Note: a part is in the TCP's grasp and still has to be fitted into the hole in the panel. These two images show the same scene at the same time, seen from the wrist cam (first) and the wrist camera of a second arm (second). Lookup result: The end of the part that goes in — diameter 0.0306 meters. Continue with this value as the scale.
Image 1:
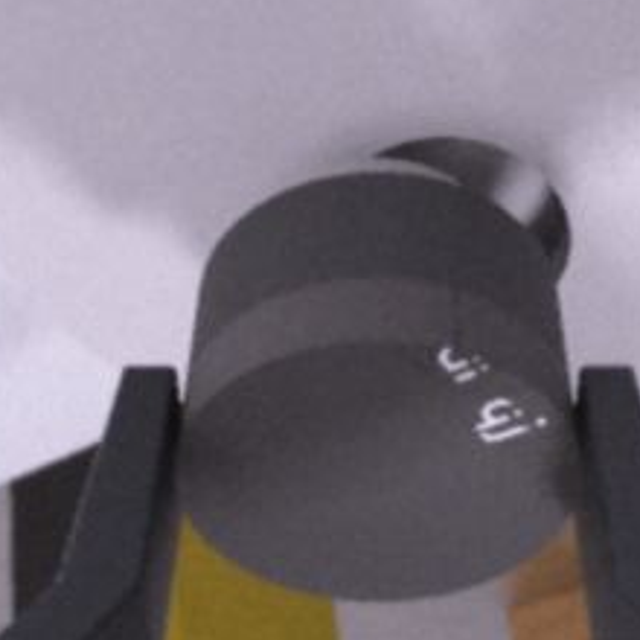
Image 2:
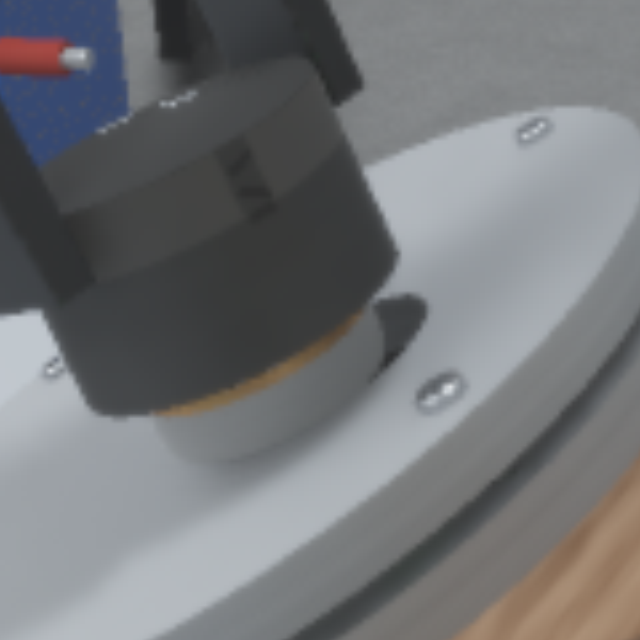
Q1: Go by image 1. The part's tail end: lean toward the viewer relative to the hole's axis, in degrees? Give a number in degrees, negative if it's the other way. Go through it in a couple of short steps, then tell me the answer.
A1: If it were straight, the part would be seen about 37° from end-on
It's seen about 42° from end-on
Its tail end leans 42 - 37 = 5° away from the viewer, so its leading end points toward the viewer
So: -5

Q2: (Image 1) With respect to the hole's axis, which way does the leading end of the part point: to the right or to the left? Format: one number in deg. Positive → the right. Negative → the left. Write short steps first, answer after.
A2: Leading end at (378, 249)
30 mm back along its center line: (378, 437)
If it were straight, that would be at (355, 418)
The difference has a component of 23.7 px to the right
At about 9.32 px/mm, that's 23.7 / 9.32 = 2.5 mm
Its tail end leans asin(2.5 / 30) = 5° that way, so its leading end points to the left
So: -5

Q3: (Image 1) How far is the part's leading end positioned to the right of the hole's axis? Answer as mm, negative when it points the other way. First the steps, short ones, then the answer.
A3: Leading end at (378, 249), hole at (447, 241)
Gap along the axis ≈ 1.9 mm
Pushed straight in, it lands at (379, 240)
Its miss has a component of 67.7 px to the left
Scale that way ≈ 8.0 px/mm
Offset = 67.7 / 8.0 = 8.5 mm
So: -8.5
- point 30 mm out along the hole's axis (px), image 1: (436, 407)
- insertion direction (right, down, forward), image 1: [0.08, -0.56, 0.83]
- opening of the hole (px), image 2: (324, 367)
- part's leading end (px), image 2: (277, 396)
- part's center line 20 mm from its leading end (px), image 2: (210, 254)
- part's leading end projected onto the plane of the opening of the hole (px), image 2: (285, 408)
